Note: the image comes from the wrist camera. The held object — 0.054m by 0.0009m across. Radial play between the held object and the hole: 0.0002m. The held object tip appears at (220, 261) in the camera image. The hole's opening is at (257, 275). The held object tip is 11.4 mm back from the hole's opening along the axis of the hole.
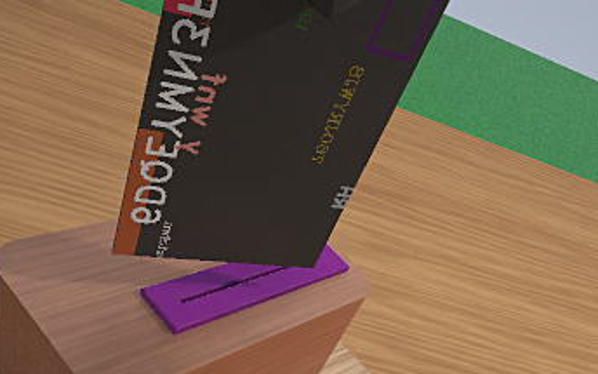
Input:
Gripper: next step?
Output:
Twist the held object 24° counterclockwise, as seen from its rear end. Move the held object 10.6 mm right and 14.9 mm farther from the camera. Then guide it straight in.
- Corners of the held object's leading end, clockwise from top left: (117, 252), (307, 266), (308, 268), (118, 255)
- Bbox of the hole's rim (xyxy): [183, 254, 318, 301]
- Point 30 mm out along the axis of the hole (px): (294, 189)
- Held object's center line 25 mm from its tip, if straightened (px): (250, 179)
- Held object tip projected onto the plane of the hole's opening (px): (208, 292)
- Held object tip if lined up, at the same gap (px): (270, 245)
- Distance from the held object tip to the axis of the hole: 18.3 mm
